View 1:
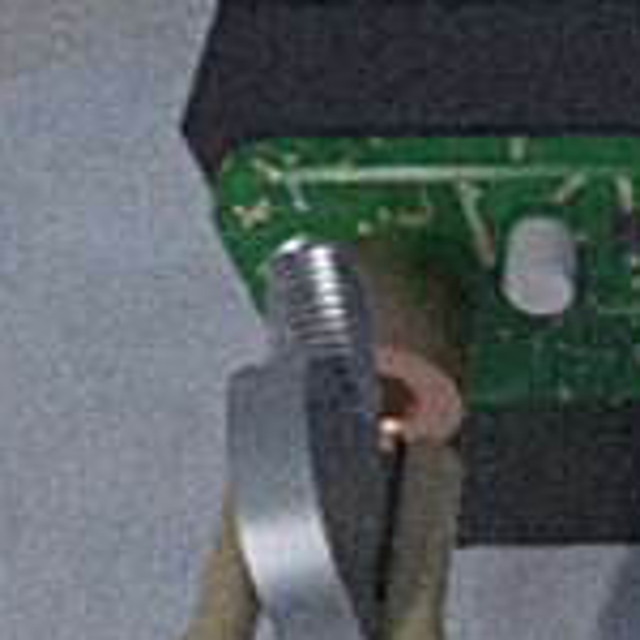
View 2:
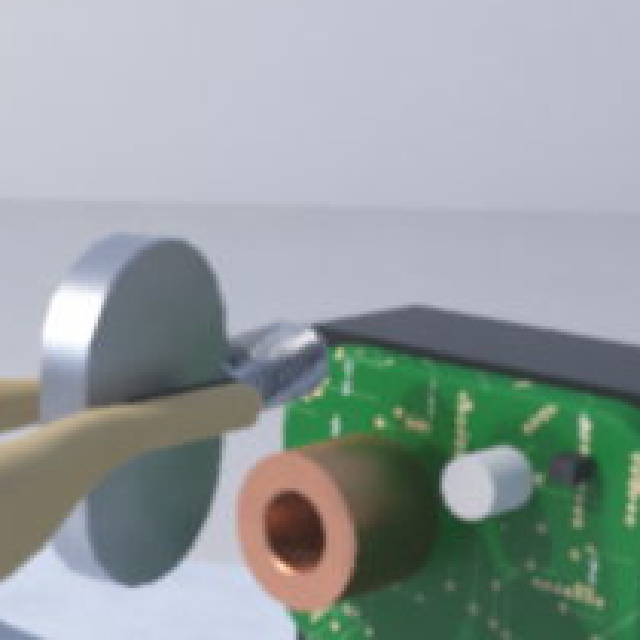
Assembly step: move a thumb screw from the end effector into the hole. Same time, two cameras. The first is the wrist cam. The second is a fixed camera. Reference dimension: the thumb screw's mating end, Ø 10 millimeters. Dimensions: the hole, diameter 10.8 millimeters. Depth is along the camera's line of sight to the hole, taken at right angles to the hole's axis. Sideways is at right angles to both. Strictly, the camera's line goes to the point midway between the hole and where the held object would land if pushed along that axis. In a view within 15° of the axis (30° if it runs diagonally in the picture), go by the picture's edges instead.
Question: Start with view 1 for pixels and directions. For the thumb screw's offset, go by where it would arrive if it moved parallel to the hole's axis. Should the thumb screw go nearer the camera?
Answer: No
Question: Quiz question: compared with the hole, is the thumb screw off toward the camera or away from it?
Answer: Toward it
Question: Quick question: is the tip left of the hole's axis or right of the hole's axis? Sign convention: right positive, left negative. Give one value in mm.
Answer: -9
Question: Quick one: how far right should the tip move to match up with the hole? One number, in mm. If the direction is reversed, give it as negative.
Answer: 9
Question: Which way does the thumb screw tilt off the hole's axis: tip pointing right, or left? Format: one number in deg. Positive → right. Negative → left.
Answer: -12
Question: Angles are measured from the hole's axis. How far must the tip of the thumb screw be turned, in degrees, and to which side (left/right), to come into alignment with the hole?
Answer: 12 degrees, right
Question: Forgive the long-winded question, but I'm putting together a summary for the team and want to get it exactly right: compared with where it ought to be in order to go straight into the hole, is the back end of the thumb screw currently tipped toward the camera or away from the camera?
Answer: Toward
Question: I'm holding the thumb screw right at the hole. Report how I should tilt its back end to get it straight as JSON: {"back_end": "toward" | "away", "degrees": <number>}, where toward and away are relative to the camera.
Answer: {"back_end": "away", "degrees": 5}
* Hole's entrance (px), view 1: (373, 399)
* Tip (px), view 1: (315, 271)
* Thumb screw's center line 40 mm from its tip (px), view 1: (346, 604)
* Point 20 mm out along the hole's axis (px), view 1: (349, 543)
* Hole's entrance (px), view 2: (293, 532)
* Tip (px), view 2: (296, 357)
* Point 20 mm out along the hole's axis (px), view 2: (180, 564)
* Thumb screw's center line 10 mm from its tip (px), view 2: (254, 372)
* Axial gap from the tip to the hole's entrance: 1 mm
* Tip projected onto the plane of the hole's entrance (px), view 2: (303, 356)
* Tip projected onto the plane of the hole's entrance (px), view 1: (316, 262)
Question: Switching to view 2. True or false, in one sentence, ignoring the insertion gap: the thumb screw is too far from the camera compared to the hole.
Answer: False, it is not too far from the camera.
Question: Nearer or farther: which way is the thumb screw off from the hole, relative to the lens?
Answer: Nearer
